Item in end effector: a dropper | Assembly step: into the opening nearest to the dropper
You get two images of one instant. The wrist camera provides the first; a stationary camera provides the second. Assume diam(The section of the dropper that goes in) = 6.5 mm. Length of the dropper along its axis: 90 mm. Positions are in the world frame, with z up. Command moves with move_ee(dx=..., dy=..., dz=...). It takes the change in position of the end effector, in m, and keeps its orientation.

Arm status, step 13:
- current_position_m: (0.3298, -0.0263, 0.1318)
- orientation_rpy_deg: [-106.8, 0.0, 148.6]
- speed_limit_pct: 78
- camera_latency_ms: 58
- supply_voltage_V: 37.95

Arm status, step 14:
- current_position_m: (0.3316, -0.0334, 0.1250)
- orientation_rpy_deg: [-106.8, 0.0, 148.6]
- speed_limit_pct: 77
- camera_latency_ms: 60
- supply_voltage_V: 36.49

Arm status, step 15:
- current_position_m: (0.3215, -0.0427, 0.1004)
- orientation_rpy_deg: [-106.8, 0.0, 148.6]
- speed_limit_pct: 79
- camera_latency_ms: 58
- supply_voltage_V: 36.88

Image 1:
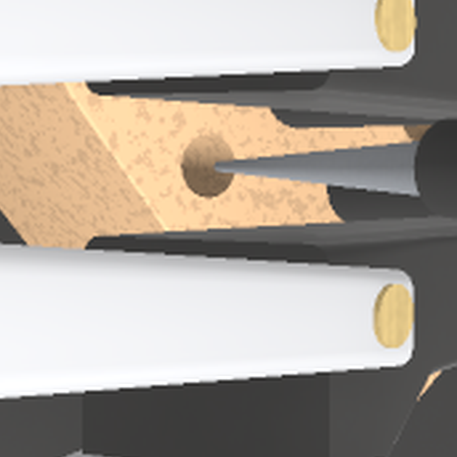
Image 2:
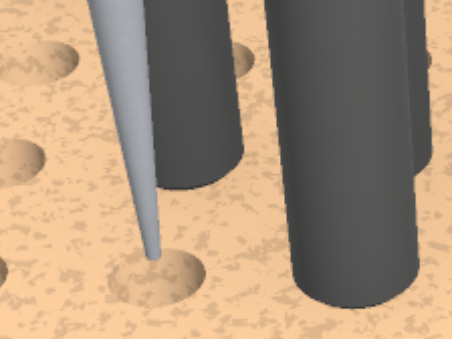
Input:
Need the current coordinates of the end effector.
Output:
(0.3215, -0.0427, 0.1004)
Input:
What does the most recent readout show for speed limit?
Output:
79%
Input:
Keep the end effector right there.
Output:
move_ee(dx=0.0000, dy=0.0000, dz=0.0000)
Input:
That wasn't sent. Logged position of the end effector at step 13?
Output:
(0.3298, -0.0263, 0.1318)
